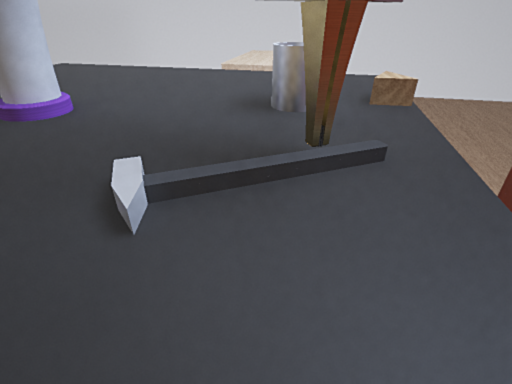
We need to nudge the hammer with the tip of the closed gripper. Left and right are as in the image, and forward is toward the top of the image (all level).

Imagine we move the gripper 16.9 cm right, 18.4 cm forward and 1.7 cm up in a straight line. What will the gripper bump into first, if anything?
The triangular block
